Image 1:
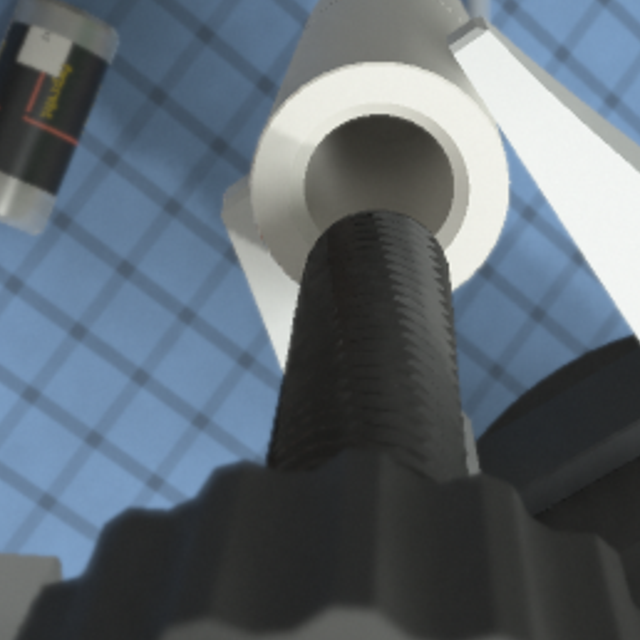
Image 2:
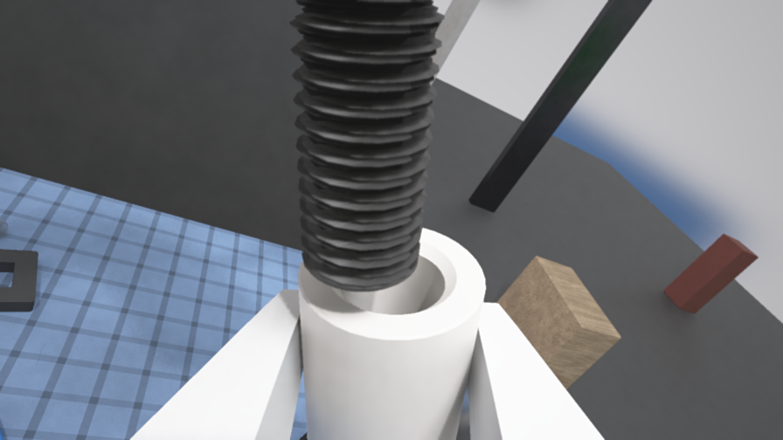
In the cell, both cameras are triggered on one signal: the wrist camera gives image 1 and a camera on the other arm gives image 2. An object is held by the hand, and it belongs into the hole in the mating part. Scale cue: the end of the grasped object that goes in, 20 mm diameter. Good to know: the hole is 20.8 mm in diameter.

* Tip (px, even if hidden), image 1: (377, 276)
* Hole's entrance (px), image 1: (378, 192)
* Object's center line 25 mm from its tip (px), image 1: (372, 348)
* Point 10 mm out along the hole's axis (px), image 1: (377, 214)
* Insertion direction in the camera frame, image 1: [0.06, -0.39, 0.92]
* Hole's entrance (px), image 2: (392, 270)
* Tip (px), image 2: (361, 257)
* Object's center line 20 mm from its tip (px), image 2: (364, 147)
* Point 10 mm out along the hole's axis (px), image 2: (395, 226)
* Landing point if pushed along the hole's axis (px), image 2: (360, 294)
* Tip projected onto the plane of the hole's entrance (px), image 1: (378, 257)

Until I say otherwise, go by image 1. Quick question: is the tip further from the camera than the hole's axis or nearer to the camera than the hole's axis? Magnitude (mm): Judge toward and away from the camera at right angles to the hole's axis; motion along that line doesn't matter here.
9.3 mm further
